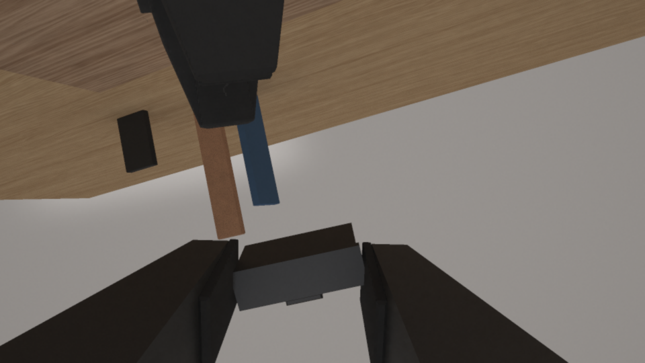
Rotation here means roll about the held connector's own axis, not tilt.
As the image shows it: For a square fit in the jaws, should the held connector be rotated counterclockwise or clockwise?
Clockwise
